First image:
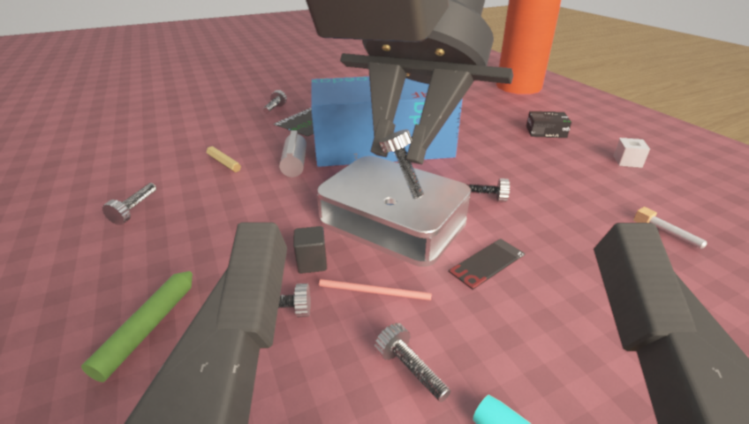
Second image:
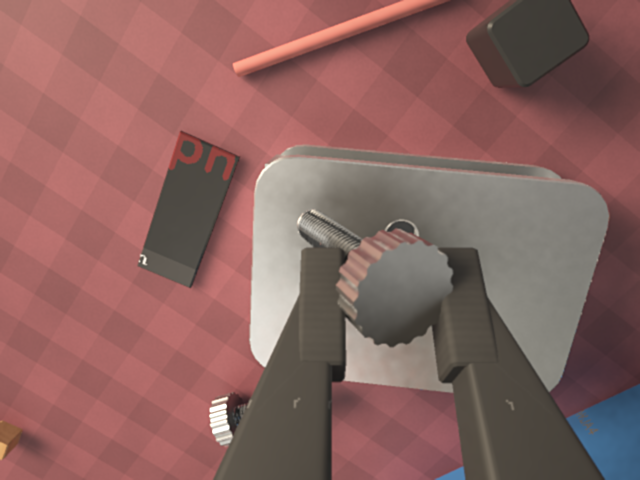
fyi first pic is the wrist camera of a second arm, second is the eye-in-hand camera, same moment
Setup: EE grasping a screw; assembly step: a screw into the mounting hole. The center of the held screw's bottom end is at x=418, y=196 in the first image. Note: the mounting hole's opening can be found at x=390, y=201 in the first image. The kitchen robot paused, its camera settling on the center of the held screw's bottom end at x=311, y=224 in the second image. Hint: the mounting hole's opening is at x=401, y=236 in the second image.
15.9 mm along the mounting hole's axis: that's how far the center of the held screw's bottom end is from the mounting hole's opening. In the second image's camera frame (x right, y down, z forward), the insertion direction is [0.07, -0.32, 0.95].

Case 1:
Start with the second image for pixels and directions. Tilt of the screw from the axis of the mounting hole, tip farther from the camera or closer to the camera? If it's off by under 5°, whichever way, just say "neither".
neither

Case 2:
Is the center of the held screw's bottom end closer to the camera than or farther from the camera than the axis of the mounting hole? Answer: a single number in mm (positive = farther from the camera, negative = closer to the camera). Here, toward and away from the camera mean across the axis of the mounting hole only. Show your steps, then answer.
The second image: tip at x=311, y=224, mounting hole at x=401, y=236
The first image: tip at x=418, y=196, mounting hole at x=390, y=201
Let g be the gap along the axis, d the offset away from the second image's camera, and s the offset to the right in the second image
s ≈ -23.5 mm
In the second image it looks -9.8 mm out along the axis: 0.33 g + 0.91 d + 0.26 s = -9.8
In the first image it looks 3.3 mm out along the axis: 0.83 g + 0.51 d + 0.21 s = 3.3
Solving: g = 16.0 mm, d = -9.8 mm
Answer: -9.8

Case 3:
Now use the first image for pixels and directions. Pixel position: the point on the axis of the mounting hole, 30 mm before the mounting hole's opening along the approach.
x=390, y=163

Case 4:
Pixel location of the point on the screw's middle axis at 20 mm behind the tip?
x=407, y=168

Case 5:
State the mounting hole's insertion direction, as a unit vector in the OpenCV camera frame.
[0.01, 0.81, 0.58]

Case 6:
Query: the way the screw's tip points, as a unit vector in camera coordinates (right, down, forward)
[0.39, 0.86, 0.34]

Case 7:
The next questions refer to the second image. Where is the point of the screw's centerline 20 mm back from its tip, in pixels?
x=346, y=251

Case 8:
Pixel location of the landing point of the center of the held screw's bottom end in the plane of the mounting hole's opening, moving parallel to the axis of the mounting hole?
x=316, y=208

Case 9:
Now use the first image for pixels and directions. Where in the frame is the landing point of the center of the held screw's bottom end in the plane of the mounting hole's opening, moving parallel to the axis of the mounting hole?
x=417, y=216

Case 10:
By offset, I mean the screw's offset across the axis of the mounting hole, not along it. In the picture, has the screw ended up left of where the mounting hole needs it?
No

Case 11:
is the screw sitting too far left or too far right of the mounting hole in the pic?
too far right
